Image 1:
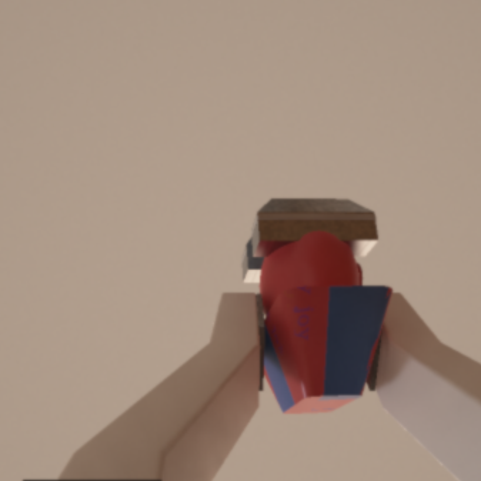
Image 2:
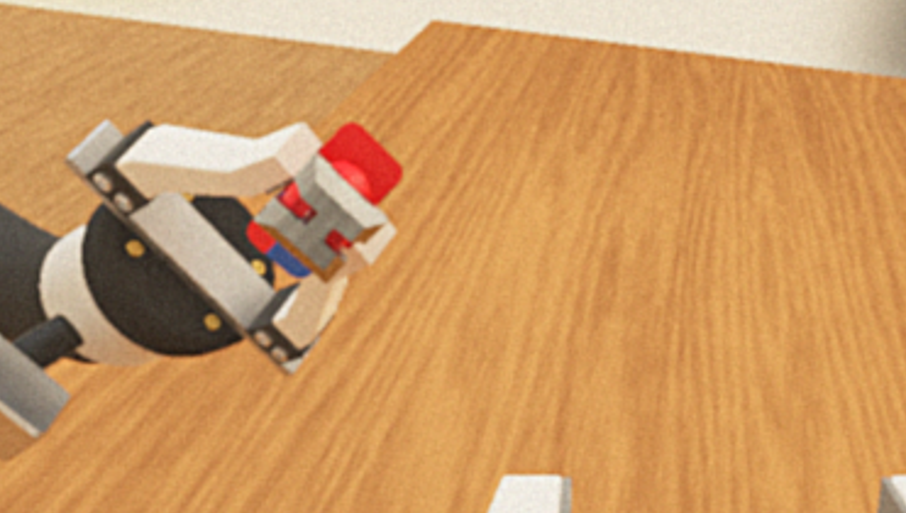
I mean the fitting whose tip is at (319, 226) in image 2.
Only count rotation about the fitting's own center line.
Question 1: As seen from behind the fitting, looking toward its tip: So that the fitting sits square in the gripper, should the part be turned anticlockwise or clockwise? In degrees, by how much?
Anticlockwise, 6.9°

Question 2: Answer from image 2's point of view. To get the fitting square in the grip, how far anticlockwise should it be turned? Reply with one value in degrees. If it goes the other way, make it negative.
-6.9

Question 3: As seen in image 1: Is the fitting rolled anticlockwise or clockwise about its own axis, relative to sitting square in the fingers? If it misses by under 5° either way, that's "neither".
Clockwise
